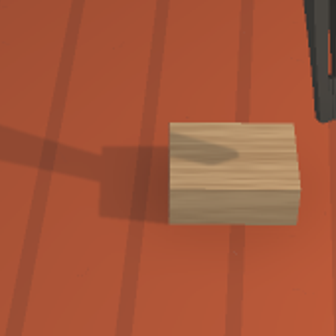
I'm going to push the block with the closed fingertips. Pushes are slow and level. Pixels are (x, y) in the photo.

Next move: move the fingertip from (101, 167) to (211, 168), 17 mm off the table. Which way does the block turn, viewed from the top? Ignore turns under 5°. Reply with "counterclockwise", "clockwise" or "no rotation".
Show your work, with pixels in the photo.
In the photo, it goes mostly right.
The center of mass is at (232, 173). Projected to the push's height, it's at (232, 168).
The push's line passes through the center of mass.
Pushing right, through the center of mass, slides it with almost no turn.
Answer: no rotation
